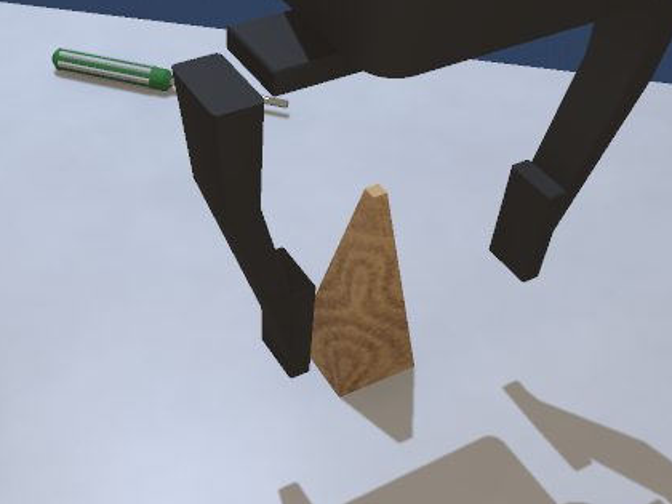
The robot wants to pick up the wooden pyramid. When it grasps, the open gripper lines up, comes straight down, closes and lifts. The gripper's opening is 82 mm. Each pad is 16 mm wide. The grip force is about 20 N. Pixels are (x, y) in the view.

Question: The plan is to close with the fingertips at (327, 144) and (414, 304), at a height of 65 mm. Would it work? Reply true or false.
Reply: true
